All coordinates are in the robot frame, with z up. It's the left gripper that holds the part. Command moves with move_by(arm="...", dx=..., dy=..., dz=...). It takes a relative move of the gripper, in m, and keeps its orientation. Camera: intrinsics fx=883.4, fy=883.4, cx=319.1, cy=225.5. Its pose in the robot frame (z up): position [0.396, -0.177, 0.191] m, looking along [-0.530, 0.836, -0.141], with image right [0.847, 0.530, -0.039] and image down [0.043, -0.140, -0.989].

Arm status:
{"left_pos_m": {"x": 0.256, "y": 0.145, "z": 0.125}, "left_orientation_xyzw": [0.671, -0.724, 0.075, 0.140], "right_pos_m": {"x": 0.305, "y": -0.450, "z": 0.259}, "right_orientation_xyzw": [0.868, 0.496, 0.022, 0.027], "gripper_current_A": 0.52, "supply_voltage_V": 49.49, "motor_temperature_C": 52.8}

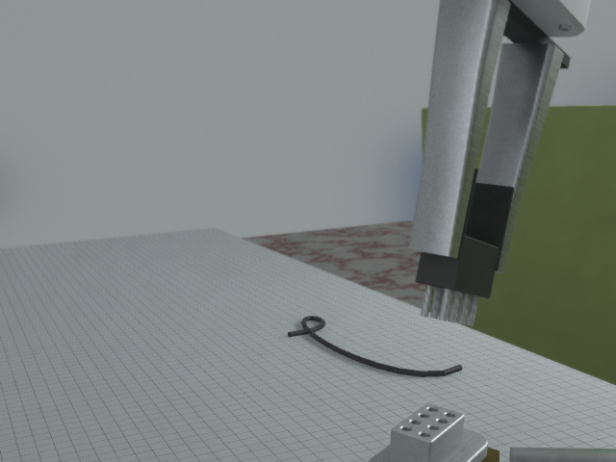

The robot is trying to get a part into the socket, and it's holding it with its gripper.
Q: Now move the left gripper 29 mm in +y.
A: move_by(arm="left", dx=0.000, dy=0.029, dz=0.000)
